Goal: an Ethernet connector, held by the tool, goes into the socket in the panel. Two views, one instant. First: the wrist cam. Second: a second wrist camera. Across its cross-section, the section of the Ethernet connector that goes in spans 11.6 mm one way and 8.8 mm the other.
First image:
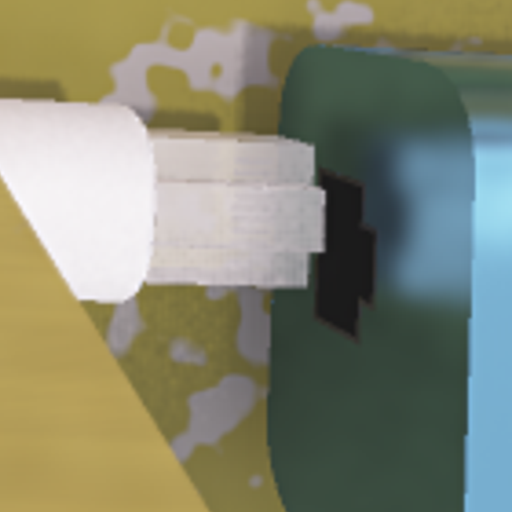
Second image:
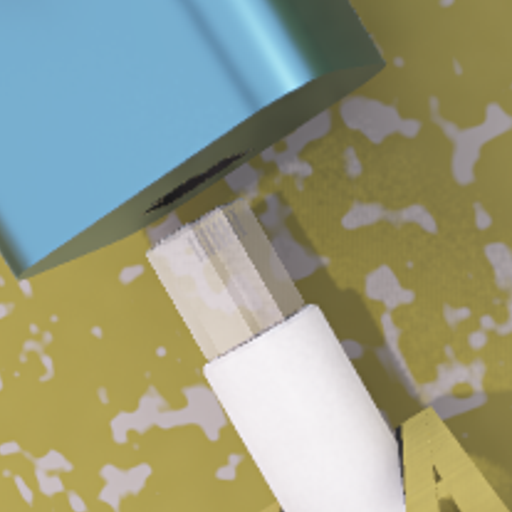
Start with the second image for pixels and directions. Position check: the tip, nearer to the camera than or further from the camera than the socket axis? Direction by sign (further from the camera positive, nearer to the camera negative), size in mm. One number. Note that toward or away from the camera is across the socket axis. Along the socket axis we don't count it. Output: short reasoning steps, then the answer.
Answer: The second image: tip at (194, 224), socket at (196, 182)
The first image: tip at (294, 209), socket at (339, 253)
Let g be the gap along the axis, d the offset away from the second image's camera, and s the offset to the right in the second image
s ≈ -2.8 mm
In the second image it looks 4.1 mm out along the axis: 0.99 g + 0.1 d = 4.1
In the first image it looks -3.4 mm across the axis (down is positive): -0.63 d + 0.78 s = -3.4
Solving: g = 3.9 mm, d = 1.9 mm
Answer: 1.9
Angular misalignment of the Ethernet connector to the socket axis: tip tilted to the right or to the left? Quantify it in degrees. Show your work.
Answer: Tip at (194, 224)
30 mm back along its center line: (321, 443)
If it were straight, that would be at (326, 439)
The difference has a component of 6.6 px to the left
At about 8.44 px/mm, that's 6.6 / 8.44 = 0.8 mm
Its back end leans asin(0.8 / 30) = 2° that way, so its tip points to the right
Answer: Right, 2°
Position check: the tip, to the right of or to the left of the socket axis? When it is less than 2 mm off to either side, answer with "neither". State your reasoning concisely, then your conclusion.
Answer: Tip at (194, 224), socket at (196, 182)
Gap along the axis ≈ 3.9 mm
Pushed straight in, it lands at (176, 195)
Its miss has a component of 24.0 px to the left
Scale that way ≈ 8.61 px/mm
Offset = 24.0 / 8.61 = 2.8 mm
Answer: Left
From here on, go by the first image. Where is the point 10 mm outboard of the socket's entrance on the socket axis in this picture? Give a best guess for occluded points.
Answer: (226, 249)
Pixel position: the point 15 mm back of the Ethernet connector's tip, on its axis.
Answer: (126, 202)
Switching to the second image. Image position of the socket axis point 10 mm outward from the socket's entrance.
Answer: (241, 255)
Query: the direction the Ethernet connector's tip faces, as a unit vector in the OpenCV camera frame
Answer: [-0.50, -0.87, -0.03]
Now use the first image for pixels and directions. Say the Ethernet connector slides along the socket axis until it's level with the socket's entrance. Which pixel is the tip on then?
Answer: (337, 211)
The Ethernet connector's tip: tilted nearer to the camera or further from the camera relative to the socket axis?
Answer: Further
